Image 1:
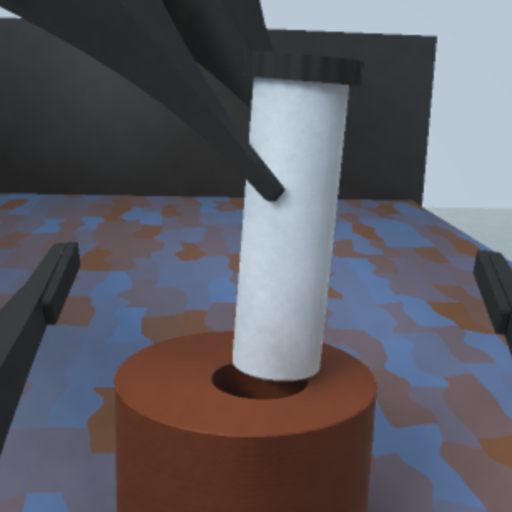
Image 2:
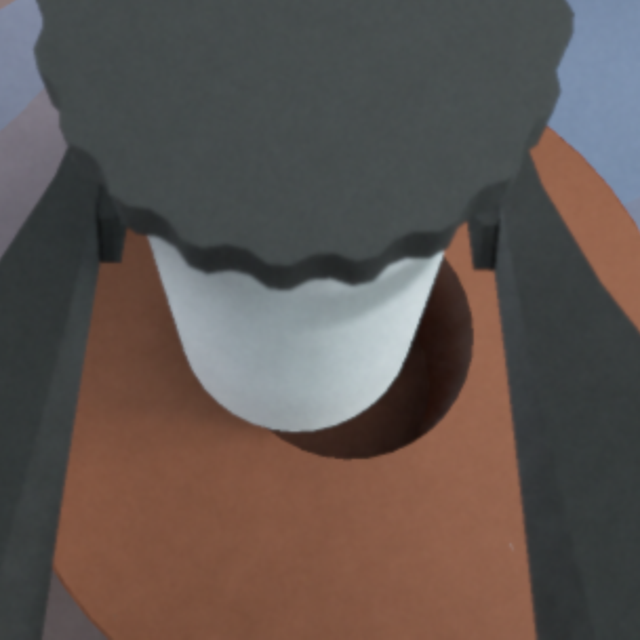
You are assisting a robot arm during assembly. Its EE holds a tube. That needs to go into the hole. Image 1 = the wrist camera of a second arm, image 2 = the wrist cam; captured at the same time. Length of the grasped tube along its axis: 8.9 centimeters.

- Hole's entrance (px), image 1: (259, 378)
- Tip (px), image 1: (275, 366)
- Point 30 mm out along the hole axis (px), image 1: (263, 280)
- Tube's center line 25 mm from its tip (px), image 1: (283, 285)
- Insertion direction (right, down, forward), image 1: [-0.04, 0.97, 0.26]
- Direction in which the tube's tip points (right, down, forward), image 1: [-0.08, 0.97, 0.24]
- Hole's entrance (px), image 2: (348, 331)
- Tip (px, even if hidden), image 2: (296, 315)
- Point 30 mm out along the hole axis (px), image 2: (373, 276)
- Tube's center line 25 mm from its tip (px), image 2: (297, 261)
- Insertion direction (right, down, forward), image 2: [-0.04, 0.29, 0.96]
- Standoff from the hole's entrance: 2.4 mm
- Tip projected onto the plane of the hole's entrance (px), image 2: (294, 319)
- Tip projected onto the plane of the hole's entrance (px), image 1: (275, 373)
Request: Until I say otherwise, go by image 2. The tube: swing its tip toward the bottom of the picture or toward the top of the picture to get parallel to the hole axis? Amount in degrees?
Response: Up, 1°
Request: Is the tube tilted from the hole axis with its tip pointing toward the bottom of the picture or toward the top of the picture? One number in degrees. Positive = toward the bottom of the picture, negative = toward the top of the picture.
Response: 1
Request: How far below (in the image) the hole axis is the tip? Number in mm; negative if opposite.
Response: -1.3
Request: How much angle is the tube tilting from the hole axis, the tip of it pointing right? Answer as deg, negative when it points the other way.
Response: 3
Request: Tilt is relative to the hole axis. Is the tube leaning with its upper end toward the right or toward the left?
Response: Its upper end is leaning toward the left.
